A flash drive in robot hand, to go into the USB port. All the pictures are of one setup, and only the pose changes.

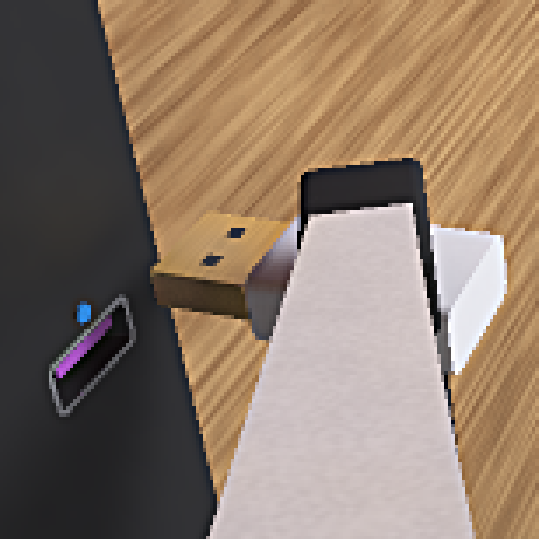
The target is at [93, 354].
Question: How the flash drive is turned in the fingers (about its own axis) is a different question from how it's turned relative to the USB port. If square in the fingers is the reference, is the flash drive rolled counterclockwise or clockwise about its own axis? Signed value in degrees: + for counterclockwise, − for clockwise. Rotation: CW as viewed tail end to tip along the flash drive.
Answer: 0
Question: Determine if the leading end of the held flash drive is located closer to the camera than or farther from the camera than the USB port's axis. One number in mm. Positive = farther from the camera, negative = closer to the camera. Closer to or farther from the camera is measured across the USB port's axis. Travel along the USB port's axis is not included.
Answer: 4.3
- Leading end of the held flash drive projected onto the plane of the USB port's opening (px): [139, 249]
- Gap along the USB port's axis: 5.5 mm

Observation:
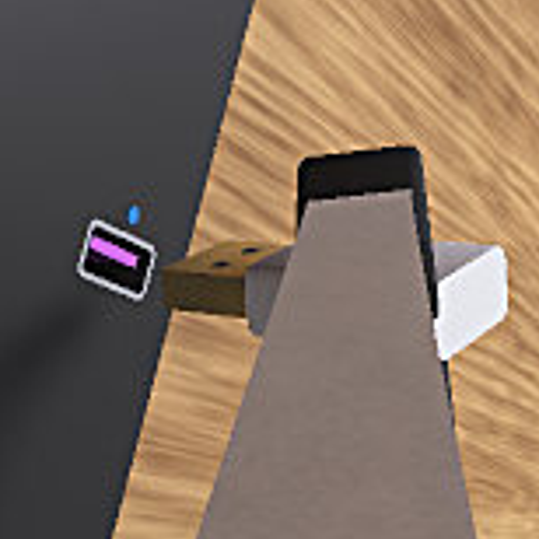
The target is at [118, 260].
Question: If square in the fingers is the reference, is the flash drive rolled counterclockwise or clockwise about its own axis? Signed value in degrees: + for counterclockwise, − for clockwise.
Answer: -16
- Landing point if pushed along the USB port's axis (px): [118, 260]
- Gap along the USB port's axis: 10.2 mm

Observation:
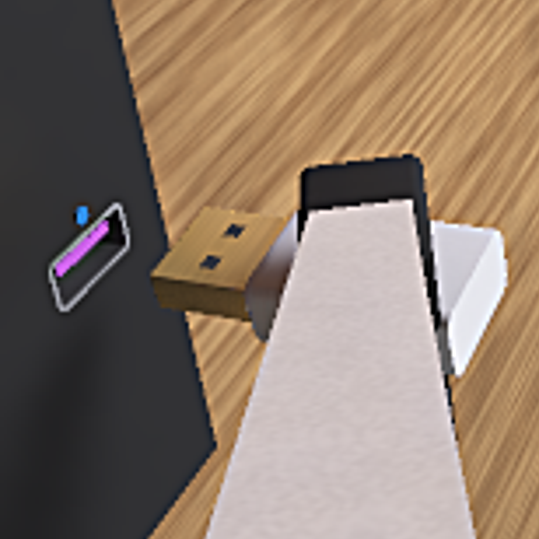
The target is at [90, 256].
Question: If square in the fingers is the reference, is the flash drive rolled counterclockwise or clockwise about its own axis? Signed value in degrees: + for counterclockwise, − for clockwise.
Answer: 6
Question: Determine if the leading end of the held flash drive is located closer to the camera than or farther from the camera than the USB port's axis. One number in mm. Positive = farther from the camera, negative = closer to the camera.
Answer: -0.3
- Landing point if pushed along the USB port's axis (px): [91, 241]
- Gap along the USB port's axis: 11.7 mm

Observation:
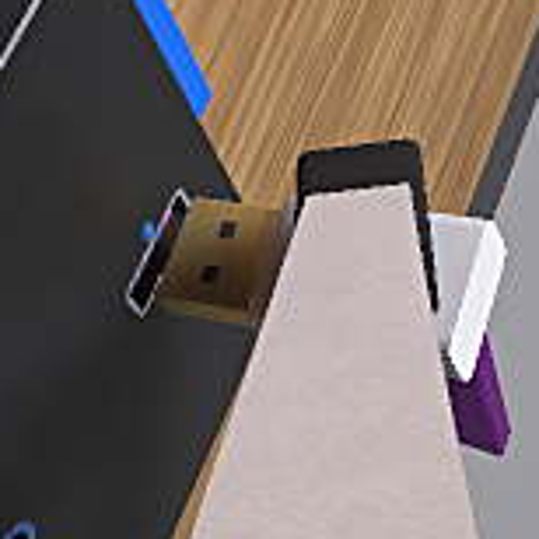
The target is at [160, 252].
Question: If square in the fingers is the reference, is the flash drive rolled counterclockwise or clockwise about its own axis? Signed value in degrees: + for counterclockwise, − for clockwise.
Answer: 29
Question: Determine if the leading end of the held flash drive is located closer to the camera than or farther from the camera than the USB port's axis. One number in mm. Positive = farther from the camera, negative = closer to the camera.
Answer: -2.8
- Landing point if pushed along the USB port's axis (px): [151, 245]
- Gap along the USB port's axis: 3.7 mm
